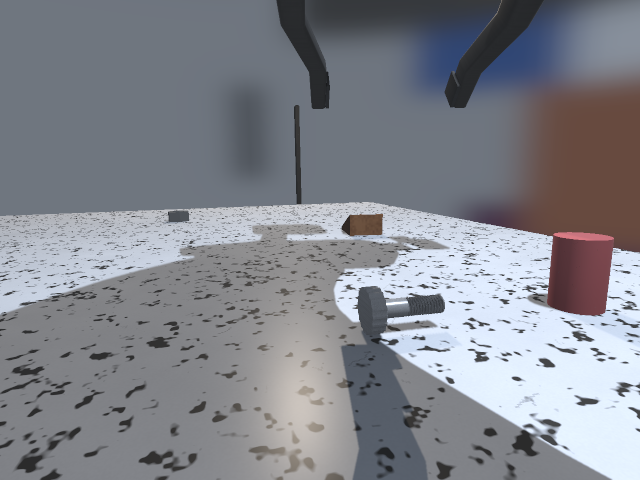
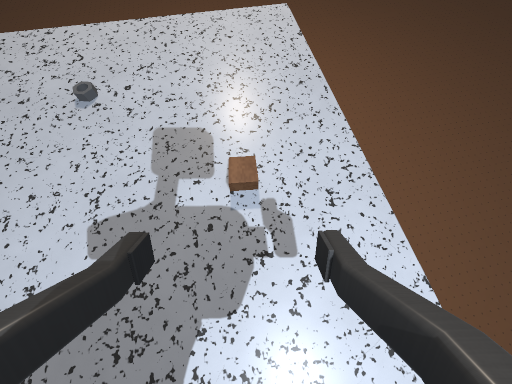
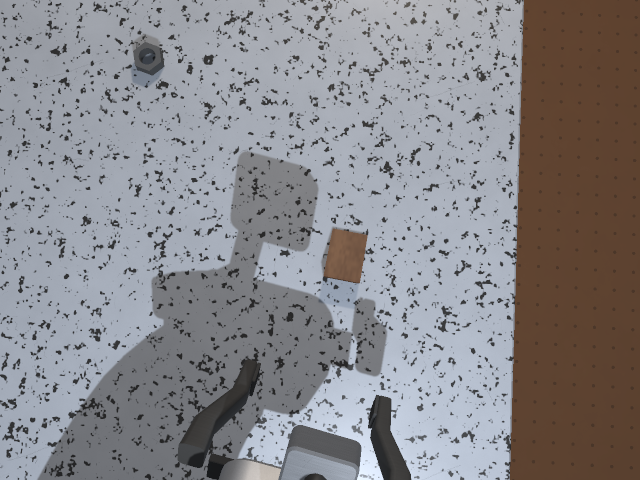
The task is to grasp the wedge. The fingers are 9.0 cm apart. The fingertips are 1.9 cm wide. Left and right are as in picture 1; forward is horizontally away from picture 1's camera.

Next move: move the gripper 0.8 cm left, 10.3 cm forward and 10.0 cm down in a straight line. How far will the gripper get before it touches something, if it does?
All the way
